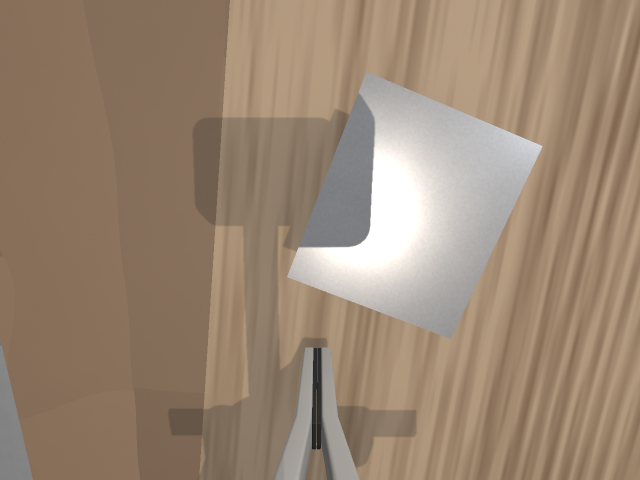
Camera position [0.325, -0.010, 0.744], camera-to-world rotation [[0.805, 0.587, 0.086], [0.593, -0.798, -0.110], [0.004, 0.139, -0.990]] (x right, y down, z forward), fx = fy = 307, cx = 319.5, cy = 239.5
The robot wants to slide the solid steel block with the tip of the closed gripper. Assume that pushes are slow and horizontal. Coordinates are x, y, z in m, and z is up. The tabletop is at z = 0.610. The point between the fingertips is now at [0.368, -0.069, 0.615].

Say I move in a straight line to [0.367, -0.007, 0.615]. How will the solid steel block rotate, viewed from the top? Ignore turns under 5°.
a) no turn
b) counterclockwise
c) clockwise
b

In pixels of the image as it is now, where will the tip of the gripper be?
[402, 250]

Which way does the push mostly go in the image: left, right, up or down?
up

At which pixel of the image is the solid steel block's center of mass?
[392, 210]

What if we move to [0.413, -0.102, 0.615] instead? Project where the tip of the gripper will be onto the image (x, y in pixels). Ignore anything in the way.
[352, 464]

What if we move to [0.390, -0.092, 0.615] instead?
[325, 424]

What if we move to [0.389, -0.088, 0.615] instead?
[330, 416]

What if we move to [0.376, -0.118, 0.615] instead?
[269, 449]

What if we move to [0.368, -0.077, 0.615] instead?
[307, 374]

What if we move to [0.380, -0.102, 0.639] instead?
[292, 476]
